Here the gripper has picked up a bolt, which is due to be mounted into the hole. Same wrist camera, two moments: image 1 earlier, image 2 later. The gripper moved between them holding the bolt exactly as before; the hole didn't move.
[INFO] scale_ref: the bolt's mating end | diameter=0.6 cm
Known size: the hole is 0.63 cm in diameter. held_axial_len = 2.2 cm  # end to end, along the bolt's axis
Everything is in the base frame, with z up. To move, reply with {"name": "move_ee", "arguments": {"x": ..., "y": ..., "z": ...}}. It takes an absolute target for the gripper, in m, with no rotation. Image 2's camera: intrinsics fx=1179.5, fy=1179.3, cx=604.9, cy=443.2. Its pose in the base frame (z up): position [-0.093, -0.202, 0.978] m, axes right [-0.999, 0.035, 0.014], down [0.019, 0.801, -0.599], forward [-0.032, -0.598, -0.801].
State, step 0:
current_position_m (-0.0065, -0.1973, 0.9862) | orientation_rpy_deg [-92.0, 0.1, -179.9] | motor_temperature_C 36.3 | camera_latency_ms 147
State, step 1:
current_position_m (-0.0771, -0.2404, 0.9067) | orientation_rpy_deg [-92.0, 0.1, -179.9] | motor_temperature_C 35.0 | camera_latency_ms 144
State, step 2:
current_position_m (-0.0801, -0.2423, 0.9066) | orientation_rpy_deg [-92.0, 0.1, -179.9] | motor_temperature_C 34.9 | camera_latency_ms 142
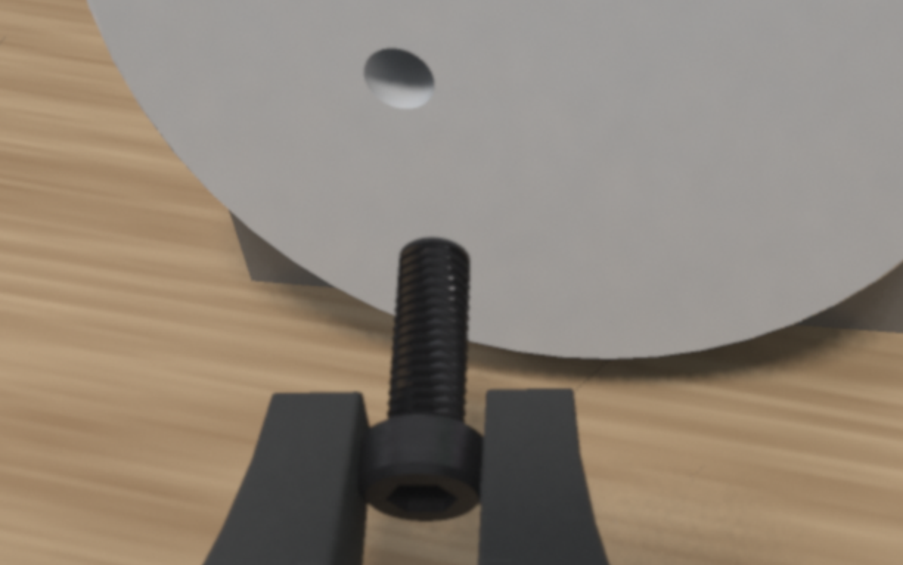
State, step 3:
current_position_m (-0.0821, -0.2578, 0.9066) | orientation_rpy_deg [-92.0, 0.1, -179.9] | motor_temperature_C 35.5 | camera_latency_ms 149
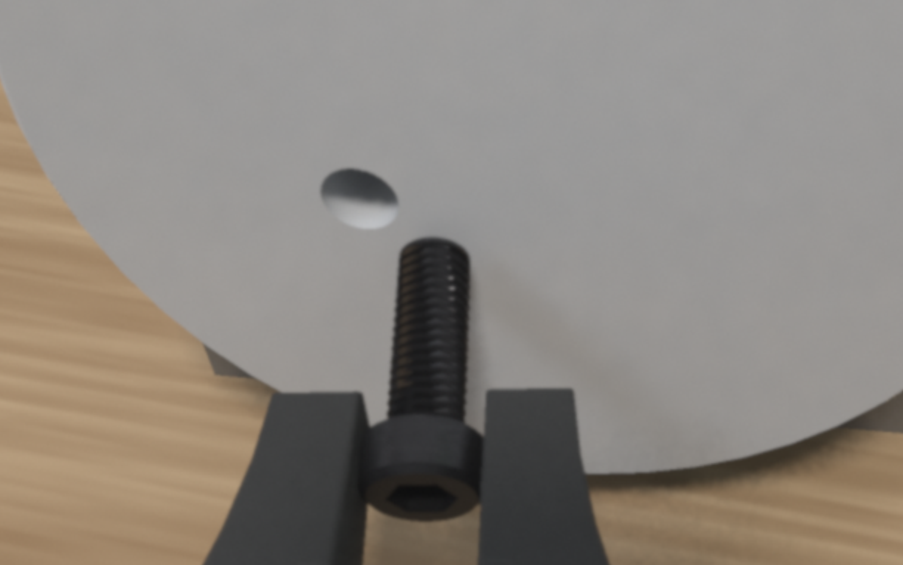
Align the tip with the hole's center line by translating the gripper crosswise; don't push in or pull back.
{"name": "move_ee", "arguments": {"x": -0.0762, "y": -0.2586, "z": 0.9106}}
